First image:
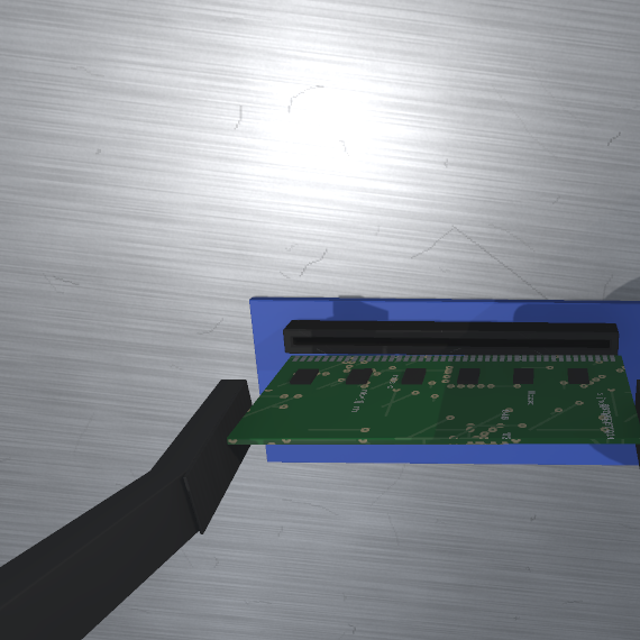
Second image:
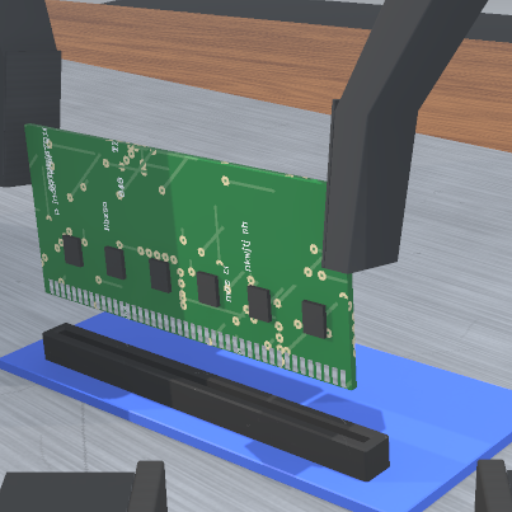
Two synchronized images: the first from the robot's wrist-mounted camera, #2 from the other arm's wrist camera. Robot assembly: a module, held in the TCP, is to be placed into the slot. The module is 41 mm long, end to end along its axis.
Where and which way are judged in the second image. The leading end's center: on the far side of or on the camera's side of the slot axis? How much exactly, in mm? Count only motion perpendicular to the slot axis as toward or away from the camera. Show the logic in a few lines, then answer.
The second image: leading end at (185, 335), slot at (197, 378)
The first image: leading end at (456, 357), slot at (451, 343)
Let g be the gap along the axis, d the offset away from the second image's camera, and s the offset to the right in the second image
s ≈ -1.8 mm
In the second image it looks 9.2 mm out along the axis: 0.9 g + 0.44 d = 9.2
In the first image it looks 2.5 mm across the axis (right is positive): 0.89 d - 0.46 s = 2.5
Solving: g = 9.3 mm, d = 1.9 mm
Answer: far side, 1.9 mm
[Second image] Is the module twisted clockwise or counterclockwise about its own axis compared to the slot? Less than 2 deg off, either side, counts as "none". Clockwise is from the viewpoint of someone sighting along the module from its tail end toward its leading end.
none
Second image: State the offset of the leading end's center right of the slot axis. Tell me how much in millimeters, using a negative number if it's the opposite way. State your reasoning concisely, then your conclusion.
Leading end at (185, 335), slot at (197, 378)
Gap along the axis ≈ 9.3 mm
Pushed straight in, it lands at (188, 375)
Its miss has a component of 8.6 px left
Scale that way ≈ 4.66 px/mm
Offset = 8.6 / 4.66 = 1.8 mm
Answer: -1.8
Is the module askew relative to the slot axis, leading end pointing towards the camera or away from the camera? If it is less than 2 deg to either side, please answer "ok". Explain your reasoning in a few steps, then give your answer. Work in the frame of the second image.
Leading end at (185, 335)
30 mm back along its center line: (173, 202)
If it were straight, that would be at (173, 202)
The difference has a component of 0.0 px towards the camera
At about 1.5 px/mm, that's 0.0 / 1.5 = 0.0 mm
Its tail end leans asin(0.0 / 30) = 0° that way
Answer: ok
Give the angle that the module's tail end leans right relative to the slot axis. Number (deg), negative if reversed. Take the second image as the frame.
0
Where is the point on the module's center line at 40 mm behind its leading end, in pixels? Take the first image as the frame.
(435, 439)
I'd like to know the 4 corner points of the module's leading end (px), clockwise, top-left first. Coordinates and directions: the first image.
(299, 355), (613, 354), (612, 360), (300, 360)
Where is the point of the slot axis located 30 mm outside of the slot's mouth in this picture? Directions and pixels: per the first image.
(436, 395)
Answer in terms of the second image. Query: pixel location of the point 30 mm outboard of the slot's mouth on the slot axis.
(186, 247)
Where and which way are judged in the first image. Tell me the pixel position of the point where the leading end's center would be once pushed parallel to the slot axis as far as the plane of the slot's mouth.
(460, 343)
